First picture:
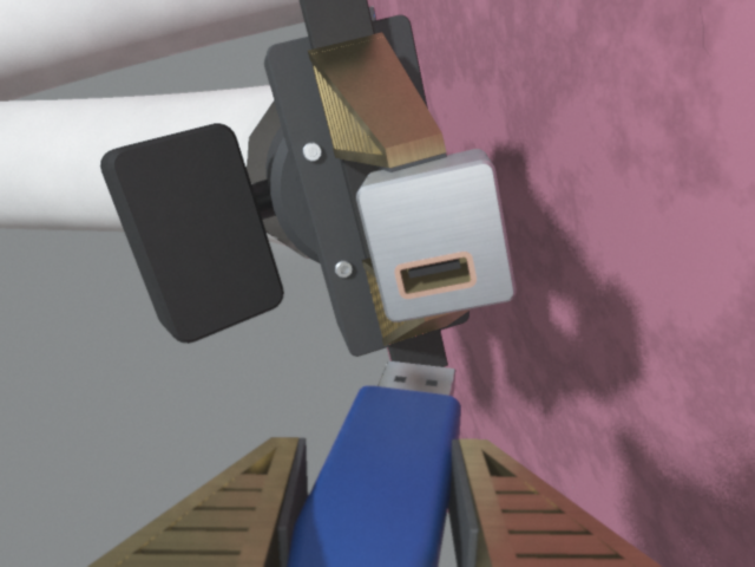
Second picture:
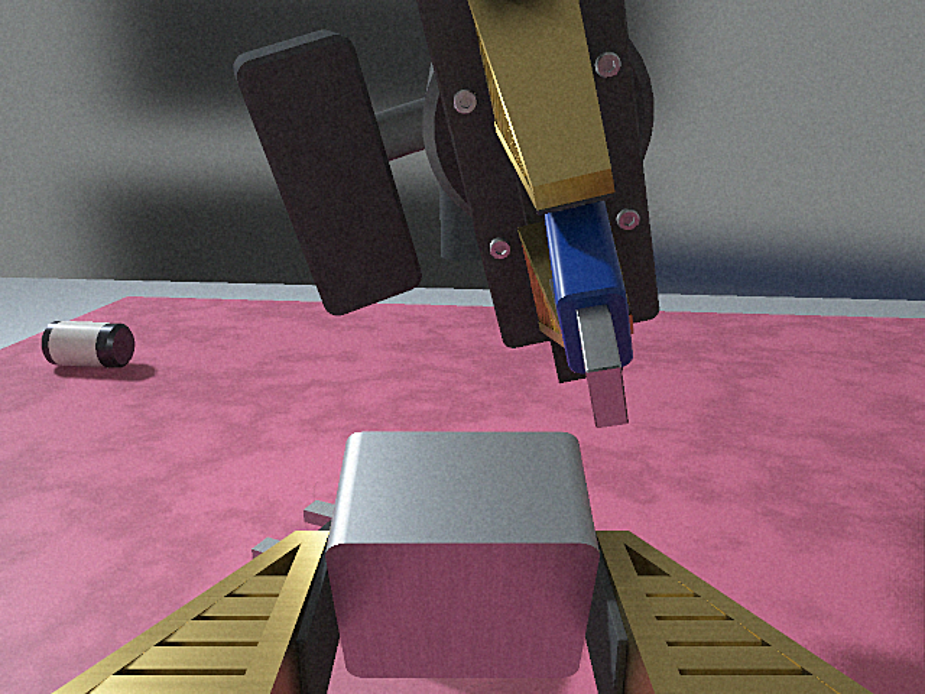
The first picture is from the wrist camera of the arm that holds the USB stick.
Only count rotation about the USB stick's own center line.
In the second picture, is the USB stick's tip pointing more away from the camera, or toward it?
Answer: toward
